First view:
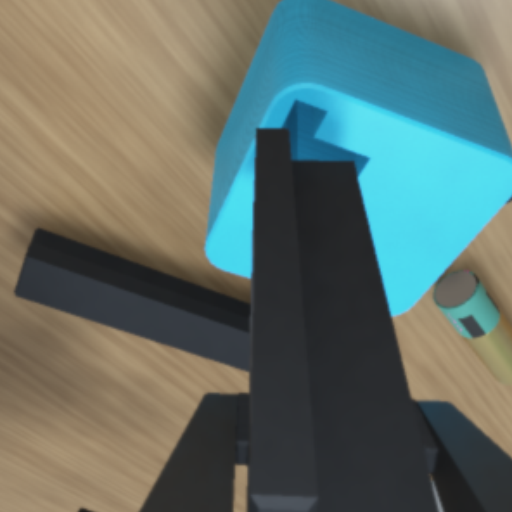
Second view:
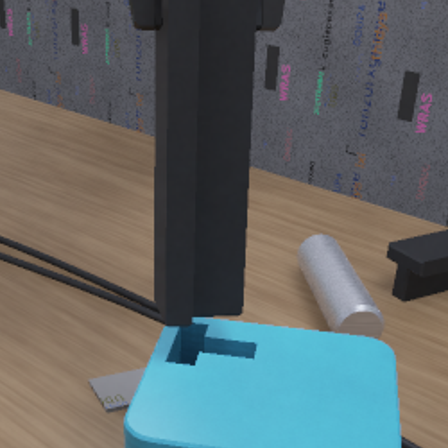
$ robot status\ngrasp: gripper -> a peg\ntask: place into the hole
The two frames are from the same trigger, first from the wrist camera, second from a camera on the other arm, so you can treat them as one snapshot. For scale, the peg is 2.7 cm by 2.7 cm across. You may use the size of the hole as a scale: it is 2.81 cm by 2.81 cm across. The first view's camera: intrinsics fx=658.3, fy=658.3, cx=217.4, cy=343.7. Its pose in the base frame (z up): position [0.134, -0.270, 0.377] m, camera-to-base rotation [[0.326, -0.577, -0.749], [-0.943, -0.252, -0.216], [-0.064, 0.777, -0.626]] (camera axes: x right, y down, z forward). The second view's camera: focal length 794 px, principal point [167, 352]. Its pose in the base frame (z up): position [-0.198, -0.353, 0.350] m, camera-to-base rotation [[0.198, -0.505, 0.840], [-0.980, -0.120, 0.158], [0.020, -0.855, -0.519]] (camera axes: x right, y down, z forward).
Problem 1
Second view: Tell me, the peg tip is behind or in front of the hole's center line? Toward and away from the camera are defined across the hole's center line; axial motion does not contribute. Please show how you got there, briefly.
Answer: The second view: tip at [199, 313], hole at [214, 345]
The first view: tip at [302, 174], hole at [319, 156]
Let g be the gap along the axis, d the offset away from the second view's camera, and s the offset to the right in the second view
s ≈ -5.5 mm
In the second view it looks 10.3 mm out along the axis: 0.86 g + 0.51 d + 0.01 s = 10.3
In the first view it looks 4.3 mm out along the axis: 0.58 g - 0.76 d + 0.29 s = 4.3
Solving: g = 11.5 mm, d = 1.0 mm
=> Behind

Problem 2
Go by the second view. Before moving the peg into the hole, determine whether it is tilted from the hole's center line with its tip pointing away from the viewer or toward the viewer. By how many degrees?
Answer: 10° toward

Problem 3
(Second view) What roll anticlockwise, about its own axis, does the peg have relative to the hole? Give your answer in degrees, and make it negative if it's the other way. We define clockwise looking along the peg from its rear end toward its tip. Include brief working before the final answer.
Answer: Across its tip, its midline runs from [163, 315] to [235, 312]
Matched to the hole, that would run from [163, 311] to [236, 316]
So it's rolled about 20° anticlockwise
=> 20
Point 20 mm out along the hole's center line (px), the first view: [321, 200]
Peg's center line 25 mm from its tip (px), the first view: [307, 220]
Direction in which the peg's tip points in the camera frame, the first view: [0.05, -0.65, 0.76]
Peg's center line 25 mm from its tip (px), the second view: [201, 239]
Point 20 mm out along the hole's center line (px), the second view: [217, 292]
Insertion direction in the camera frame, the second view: [-0.02, 0.85, 0.52]
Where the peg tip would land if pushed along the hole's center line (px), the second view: [198, 343]
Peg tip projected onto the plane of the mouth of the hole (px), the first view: [301, 149]
